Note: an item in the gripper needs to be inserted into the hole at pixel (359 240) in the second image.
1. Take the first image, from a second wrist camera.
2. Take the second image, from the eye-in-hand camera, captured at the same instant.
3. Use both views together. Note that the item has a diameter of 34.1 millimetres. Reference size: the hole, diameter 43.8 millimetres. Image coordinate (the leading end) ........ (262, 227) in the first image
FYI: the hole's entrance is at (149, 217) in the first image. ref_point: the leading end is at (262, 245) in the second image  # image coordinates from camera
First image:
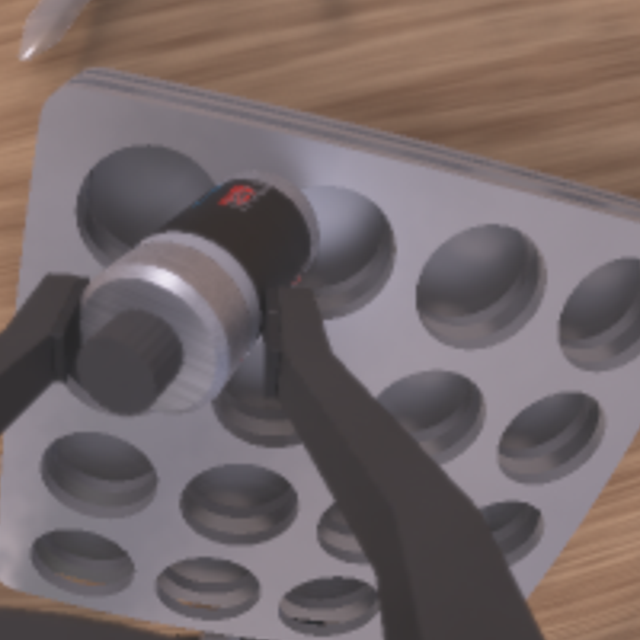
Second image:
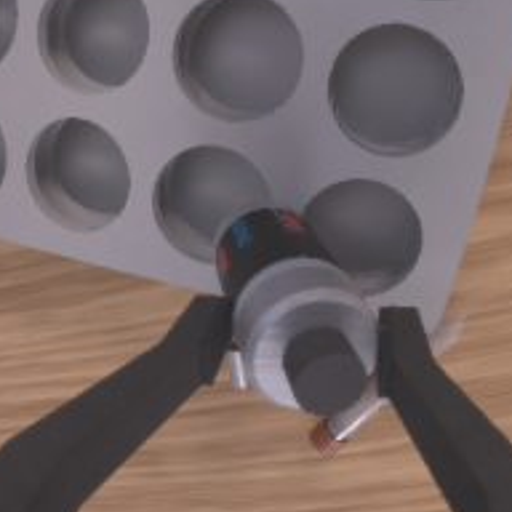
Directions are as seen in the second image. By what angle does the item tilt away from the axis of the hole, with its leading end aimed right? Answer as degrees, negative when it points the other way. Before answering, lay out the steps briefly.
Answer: Leading end at (262, 245)
50 mm back along its center line: (296, 316)
If it were straight, that would be at (231, 316)
The difference has a component of 63.3 px right
At about 3.8 px/mm, that's 63.3 / 3.8 = 16.7 mm
Its tail end leans asin(16.7 / 50) = 20° that way, so its leading end points left
Answer: -20
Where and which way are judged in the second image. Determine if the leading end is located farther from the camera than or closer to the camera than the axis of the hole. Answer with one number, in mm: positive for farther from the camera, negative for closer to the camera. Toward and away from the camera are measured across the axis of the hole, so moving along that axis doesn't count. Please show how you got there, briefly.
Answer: The second image: leading end at (262, 245), hole at (359, 240)
The first image: leading end at (262, 227), hole at (149, 217)
Let g be the gap along the axis, d the offset away from the second image's camera, and s the offset to the right in the second image
s ≈ -31.8 mm
In the second image it looks 3.0 mm out along the axis: 0.36 g + 0.91 d + 0.2 s = 3.0
In the first image it looks -8.1 mm out along the axis: 0.39 g - 0.91 d + 0.11 s = -8.1
Solving: g = 6.3 mm, d = 7.8 mm
Answer: 7.8
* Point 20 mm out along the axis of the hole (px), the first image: (139, 244)
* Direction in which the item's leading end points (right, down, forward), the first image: [0.41, -0.29, 0.86]
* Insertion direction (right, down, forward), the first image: [0.08, -0.33, 0.94]
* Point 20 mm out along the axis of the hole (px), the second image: (358, 263)
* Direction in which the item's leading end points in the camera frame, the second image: [-0.26, -0.34, 0.90]
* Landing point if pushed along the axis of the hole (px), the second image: (265, 238)
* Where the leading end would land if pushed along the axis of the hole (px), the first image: (262, 218)
